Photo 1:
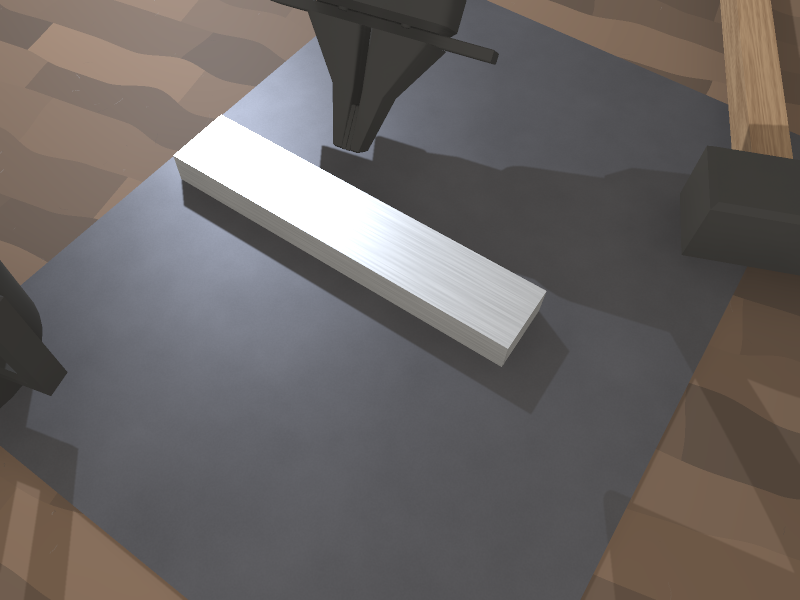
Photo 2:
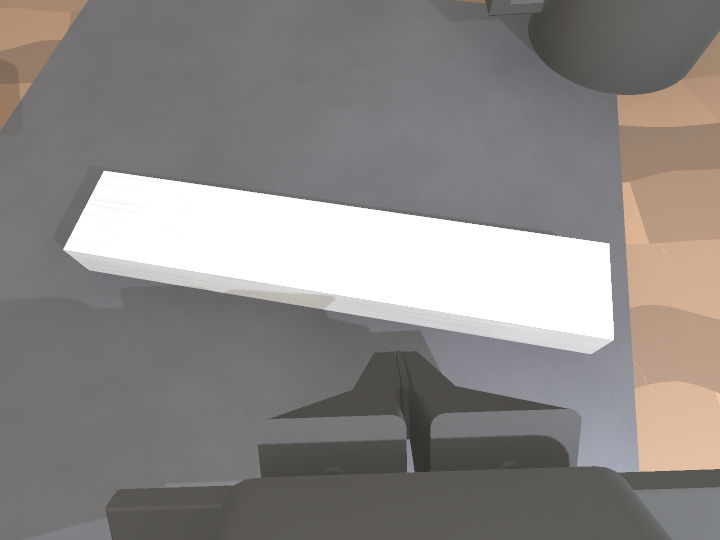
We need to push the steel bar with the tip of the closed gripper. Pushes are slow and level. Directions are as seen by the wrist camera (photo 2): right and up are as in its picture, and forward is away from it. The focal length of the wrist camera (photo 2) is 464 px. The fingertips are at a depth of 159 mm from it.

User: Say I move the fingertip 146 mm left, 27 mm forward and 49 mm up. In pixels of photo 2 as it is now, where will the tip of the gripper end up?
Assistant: [24, 236]

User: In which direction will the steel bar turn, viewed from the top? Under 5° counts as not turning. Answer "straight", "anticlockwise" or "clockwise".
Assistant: straight

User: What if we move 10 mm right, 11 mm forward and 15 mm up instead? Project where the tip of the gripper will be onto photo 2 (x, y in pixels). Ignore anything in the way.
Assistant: [422, 326]

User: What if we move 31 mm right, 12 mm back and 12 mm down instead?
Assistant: [495, 420]

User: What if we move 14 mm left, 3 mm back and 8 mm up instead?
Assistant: [354, 353]

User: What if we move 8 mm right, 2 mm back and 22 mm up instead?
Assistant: [419, 311]
